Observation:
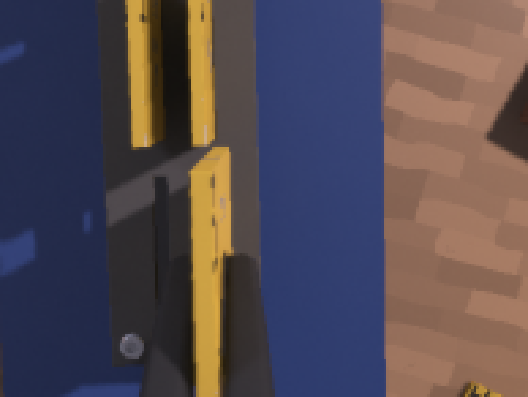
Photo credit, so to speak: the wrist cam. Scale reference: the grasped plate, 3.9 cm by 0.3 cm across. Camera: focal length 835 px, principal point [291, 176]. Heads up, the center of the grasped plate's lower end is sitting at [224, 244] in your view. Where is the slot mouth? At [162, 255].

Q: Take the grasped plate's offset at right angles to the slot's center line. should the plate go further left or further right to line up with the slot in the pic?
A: further left
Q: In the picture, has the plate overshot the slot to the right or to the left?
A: It has overshot to the right.
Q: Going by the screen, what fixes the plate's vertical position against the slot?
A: Bring it lower
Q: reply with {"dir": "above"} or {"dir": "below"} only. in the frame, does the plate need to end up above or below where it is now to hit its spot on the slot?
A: {"dir": "below"}
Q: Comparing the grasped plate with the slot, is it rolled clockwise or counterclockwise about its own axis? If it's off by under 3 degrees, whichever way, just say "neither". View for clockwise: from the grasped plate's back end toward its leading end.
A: neither
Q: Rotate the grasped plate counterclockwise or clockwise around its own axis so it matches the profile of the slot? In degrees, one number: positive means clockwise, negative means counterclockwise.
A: 0
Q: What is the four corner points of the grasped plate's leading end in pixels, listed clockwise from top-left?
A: [214, 147], [229, 146], [234, 339], [219, 339]
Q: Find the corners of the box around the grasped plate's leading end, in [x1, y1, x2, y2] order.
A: [214, 146, 234, 339]
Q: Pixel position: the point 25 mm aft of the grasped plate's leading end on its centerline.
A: [217, 269]
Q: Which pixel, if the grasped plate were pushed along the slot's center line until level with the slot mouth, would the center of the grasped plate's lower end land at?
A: [230, 215]
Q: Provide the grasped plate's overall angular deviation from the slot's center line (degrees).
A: 1
